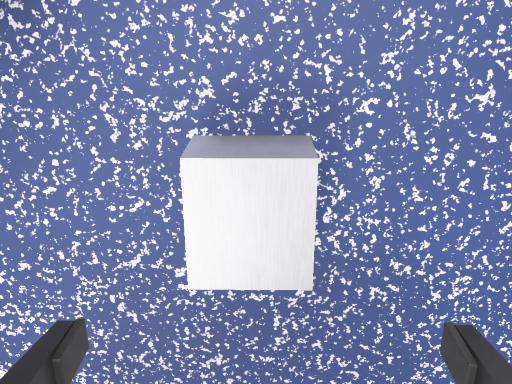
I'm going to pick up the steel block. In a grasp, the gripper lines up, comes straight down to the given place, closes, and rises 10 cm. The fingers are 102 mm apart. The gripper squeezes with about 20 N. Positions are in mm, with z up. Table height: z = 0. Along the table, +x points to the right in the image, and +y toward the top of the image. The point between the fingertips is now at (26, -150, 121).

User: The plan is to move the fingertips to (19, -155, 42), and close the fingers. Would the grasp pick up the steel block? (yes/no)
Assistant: no

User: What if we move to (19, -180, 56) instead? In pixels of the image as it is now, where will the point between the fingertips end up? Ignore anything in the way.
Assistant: (247, 295)

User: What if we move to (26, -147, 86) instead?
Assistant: (263, 263)
